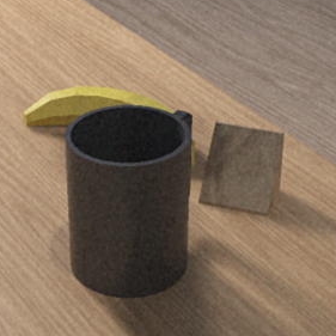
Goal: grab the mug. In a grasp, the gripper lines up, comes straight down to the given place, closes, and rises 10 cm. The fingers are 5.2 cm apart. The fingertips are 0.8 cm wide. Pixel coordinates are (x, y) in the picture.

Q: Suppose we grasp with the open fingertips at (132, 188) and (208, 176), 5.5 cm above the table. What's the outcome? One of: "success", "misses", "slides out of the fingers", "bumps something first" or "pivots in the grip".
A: success
